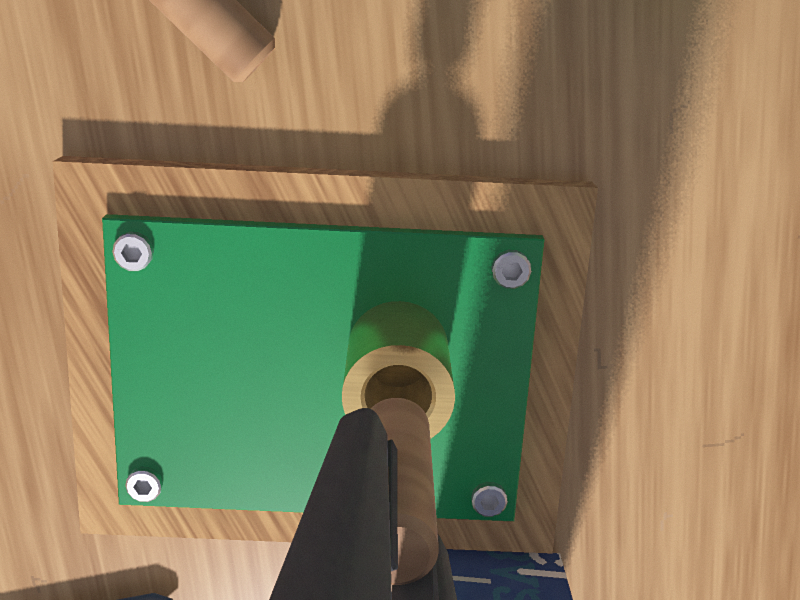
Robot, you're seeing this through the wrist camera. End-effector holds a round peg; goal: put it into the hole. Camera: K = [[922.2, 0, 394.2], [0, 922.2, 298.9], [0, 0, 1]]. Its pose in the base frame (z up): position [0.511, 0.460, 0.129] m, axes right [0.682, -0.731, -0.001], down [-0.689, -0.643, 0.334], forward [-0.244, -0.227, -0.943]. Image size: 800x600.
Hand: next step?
It's lined up and straight, so slide it straight in.
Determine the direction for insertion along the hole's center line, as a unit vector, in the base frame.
[0.00, 0.00, -1.00]
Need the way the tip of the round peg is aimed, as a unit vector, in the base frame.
[0.00, 0.00, -1.00]
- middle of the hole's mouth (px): [398, 397]
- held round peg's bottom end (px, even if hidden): [396, 424]
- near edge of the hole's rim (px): [398, 366]
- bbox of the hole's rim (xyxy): [364, 366, 432, 427]
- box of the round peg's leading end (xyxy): [370, 401, 421, 447]
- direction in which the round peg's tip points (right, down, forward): [0.00, -0.34, 0.94]
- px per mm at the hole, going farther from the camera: 5.6
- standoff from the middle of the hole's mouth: 0.91 cm
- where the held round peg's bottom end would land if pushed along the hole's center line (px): [396, 398]
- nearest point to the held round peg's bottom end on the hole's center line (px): [398, 423]
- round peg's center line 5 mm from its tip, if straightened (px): [396, 440]
